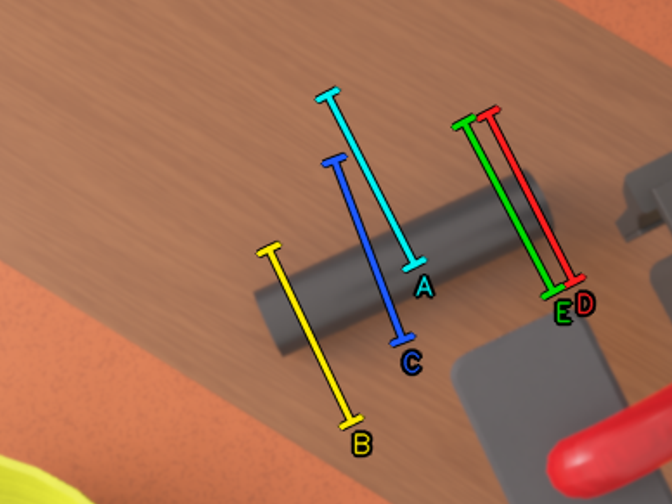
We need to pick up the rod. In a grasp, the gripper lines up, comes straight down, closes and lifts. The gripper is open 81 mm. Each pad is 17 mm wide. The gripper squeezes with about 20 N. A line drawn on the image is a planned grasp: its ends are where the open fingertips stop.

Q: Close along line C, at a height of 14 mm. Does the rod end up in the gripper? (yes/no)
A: yes
